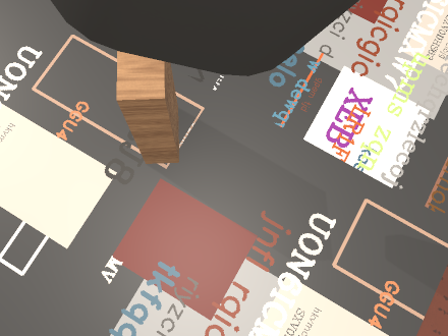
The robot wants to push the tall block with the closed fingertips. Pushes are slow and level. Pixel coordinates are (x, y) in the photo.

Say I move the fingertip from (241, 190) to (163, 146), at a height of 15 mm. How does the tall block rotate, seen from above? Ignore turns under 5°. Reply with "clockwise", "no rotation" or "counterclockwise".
clockwise

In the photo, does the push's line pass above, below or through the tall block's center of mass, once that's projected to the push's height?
Below it

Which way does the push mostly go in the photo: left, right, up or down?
left
